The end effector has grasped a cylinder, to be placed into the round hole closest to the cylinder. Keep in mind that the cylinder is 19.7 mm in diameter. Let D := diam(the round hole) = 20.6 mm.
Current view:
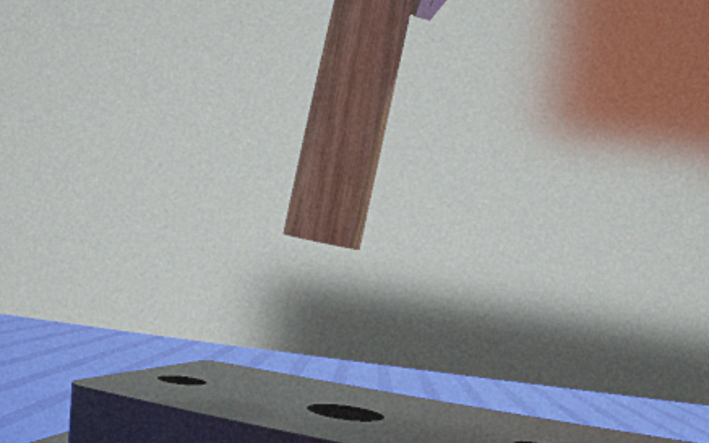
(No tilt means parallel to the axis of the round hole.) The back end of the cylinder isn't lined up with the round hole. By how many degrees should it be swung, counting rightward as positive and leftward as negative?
-5°

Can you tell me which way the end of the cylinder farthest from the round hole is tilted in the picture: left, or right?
Right

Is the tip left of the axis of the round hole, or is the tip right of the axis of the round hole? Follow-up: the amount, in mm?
Left, 11.6 mm

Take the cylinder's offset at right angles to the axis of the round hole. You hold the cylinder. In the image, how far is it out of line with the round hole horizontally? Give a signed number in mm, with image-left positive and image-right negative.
+11.6 mm

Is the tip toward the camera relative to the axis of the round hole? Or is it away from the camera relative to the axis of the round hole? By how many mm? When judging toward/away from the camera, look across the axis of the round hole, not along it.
Can't tell exactly from this view: probably between 13.0 mm toward and 3.0 mm toward. I'd look again from closer, or from another side.

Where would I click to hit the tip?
[321, 241]

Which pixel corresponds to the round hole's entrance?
[345, 412]

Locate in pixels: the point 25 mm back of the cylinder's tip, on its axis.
[342, 144]

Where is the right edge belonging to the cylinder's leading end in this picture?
[359, 250]

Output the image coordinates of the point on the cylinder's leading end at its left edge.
[283, 233]

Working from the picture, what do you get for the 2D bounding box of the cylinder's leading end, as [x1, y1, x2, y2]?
[282, 234, 359, 250]

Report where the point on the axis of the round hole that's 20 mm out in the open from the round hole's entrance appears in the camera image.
[355, 336]

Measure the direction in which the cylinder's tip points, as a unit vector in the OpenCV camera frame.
[-0.21, 0.97, 0.15]

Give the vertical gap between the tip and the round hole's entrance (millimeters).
43.0 mm

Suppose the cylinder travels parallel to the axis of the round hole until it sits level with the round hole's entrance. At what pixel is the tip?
[300, 410]

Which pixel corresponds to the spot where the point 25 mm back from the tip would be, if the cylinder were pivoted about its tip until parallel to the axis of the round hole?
[334, 144]
